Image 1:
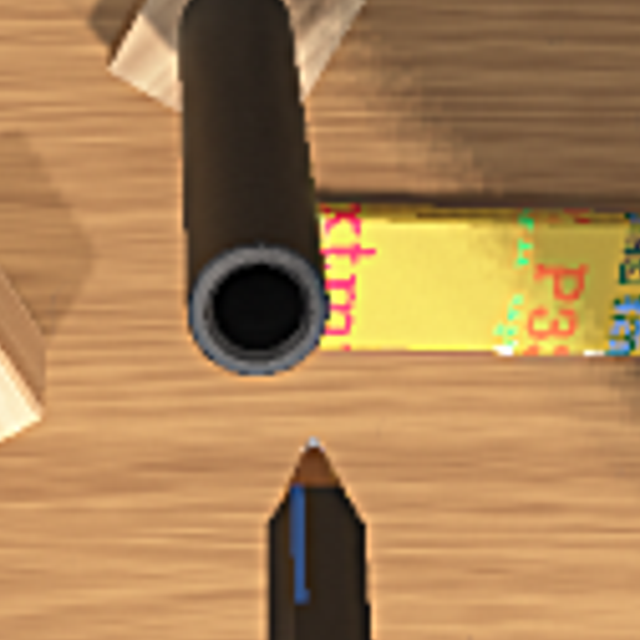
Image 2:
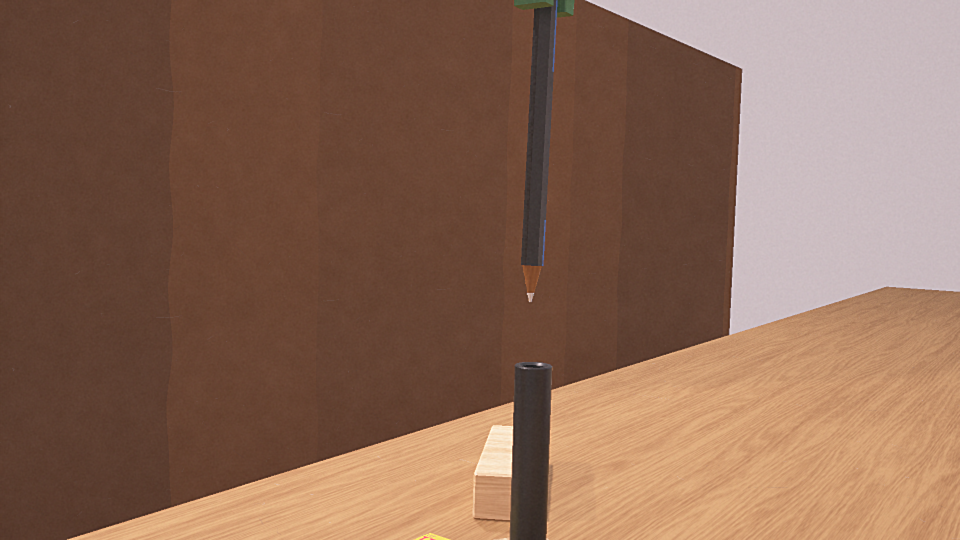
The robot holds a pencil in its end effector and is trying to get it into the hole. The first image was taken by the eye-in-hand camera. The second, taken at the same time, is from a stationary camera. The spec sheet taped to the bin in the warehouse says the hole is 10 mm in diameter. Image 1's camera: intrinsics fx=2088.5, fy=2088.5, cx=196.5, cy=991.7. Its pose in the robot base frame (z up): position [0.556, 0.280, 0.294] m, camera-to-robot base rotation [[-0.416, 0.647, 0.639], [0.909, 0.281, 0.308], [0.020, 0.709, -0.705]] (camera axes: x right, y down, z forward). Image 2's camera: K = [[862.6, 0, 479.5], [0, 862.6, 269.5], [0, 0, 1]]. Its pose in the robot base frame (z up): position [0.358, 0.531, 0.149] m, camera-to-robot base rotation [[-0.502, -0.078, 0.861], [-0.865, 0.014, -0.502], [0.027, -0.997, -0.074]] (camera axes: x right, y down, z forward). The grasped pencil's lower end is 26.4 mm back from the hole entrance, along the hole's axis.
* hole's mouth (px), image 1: (258, 312)
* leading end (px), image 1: (312, 440)
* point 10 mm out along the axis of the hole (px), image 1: (262, 358)
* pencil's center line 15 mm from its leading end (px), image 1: (315, 523)
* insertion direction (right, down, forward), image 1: [-0.02, -0.71, 0.70]
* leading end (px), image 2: (530, 302)
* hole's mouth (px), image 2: (533, 365)
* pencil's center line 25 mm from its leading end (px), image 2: (533, 240)
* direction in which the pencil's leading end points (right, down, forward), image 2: [-0.05, 1.00, 0.04]
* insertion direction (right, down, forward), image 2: [-0.03, 1.00, 0.07]
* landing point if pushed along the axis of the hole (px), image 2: (528, 366)
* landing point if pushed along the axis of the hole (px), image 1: (298, 311)

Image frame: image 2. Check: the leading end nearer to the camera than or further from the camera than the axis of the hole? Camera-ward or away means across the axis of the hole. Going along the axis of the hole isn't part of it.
nearer

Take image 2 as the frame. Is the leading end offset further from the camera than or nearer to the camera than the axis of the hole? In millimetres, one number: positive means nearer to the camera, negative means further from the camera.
+4

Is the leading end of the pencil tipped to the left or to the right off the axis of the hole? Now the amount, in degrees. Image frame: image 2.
1.2° left

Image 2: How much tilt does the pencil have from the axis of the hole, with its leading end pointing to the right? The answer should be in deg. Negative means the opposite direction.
-1.2

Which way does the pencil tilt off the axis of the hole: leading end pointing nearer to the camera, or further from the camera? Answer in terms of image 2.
nearer

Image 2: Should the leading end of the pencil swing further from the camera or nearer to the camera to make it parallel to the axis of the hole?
further

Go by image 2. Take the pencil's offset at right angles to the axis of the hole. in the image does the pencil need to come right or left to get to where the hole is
right
